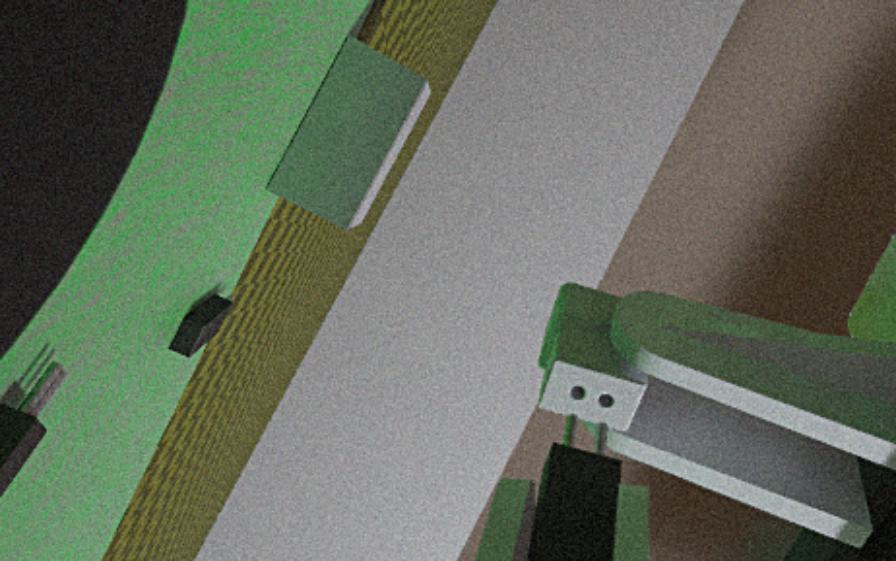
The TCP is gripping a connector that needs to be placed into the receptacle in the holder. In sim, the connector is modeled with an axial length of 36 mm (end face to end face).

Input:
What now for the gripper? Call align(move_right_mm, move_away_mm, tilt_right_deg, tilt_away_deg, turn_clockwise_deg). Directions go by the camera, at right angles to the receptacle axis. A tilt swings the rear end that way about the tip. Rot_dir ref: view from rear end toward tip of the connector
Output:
align(0.1, 0.0, 0, 0, 0)

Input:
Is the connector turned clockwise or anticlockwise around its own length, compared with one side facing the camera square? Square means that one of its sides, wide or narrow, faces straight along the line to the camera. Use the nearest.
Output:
Clockwise

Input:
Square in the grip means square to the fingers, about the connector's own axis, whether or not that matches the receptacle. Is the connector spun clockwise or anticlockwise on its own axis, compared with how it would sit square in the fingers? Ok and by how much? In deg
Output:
15 degrees clockwise
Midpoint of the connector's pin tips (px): (587, 422)
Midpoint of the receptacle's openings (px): (591, 396)
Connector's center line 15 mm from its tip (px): (579, 487)
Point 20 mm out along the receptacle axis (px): (581, 478)
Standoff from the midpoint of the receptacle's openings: 6.8 mm
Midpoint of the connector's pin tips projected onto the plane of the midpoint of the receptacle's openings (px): (590, 396)
